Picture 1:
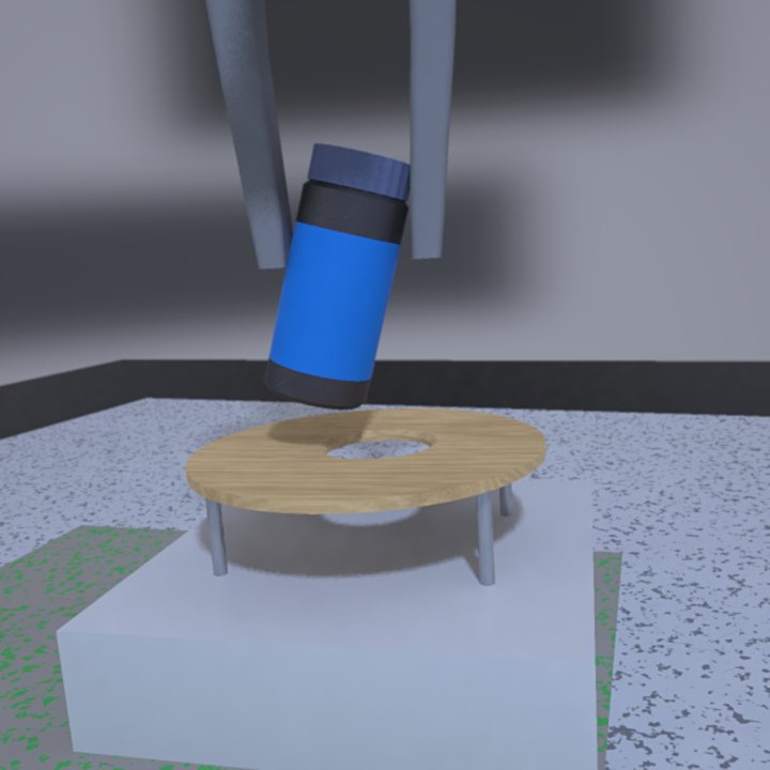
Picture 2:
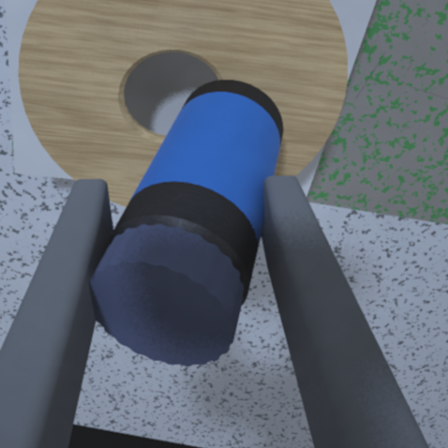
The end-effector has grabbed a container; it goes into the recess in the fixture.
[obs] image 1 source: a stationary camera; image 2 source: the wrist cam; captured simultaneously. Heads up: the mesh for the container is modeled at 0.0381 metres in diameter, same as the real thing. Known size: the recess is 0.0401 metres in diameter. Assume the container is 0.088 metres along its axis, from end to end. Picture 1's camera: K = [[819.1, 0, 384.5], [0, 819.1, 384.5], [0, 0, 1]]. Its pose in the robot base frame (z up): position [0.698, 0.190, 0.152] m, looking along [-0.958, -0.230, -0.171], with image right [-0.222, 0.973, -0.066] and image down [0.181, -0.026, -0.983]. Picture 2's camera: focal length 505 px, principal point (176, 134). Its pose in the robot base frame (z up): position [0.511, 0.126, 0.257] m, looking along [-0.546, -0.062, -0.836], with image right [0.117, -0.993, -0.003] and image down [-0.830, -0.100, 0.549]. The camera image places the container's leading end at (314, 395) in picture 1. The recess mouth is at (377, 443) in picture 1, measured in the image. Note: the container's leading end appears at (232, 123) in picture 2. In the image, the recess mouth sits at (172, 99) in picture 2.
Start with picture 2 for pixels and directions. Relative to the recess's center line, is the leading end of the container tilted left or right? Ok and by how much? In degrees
right, 16 degrees
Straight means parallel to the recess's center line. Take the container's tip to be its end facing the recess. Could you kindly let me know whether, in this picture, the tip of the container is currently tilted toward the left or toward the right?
The tip is tilted toward the right.
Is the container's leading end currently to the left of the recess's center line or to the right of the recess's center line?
right
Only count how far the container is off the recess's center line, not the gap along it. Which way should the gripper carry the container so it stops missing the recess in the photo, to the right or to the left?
It should carry it to the left.
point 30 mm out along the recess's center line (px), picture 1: (372, 363)
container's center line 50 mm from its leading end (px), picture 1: (342, 262)
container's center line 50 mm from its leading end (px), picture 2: (198, 211)
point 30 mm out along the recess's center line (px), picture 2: (171, 141)
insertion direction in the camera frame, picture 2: [0.00, -0.55, 0.84]
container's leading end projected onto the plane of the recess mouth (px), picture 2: (227, 97)
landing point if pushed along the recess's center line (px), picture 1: (318, 446)
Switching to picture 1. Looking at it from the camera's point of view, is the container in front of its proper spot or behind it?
behind
